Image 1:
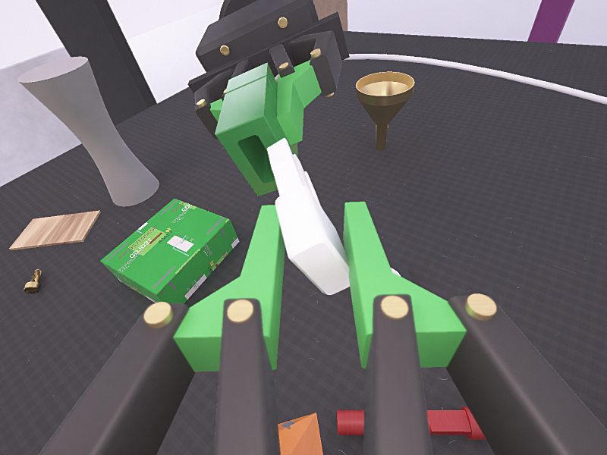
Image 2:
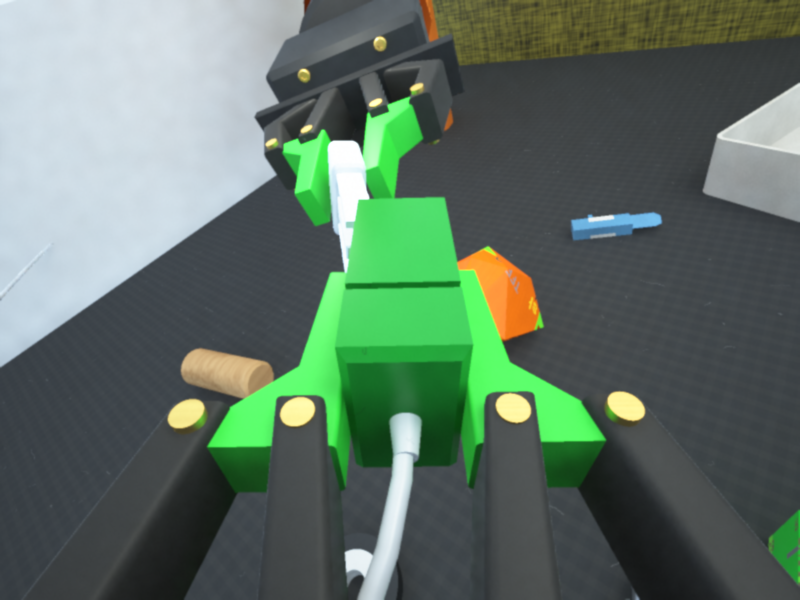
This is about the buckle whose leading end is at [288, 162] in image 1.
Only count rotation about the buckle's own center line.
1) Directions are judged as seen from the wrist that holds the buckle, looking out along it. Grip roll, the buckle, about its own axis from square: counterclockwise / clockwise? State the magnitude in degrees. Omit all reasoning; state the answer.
Counterclockwise, 24 degrees
